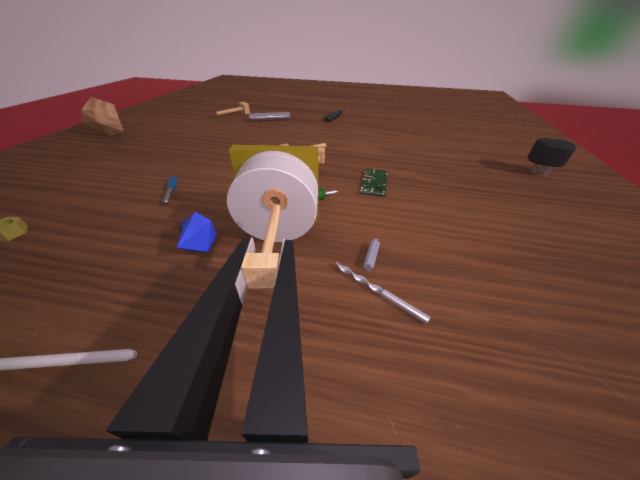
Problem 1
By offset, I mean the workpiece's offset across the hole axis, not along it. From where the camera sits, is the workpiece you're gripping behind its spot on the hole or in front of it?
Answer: In front
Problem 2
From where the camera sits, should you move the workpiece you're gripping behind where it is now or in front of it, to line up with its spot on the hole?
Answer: Behind
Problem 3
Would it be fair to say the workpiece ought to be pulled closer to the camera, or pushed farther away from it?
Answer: pushed
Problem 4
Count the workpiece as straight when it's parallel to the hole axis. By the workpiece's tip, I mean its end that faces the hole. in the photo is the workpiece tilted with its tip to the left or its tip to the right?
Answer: left
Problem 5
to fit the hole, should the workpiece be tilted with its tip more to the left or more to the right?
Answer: right
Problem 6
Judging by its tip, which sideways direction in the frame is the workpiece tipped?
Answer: Left
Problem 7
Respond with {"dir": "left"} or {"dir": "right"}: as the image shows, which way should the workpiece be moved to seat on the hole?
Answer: {"dir": "left"}
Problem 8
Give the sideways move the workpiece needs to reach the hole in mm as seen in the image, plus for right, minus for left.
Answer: -2.1 mm
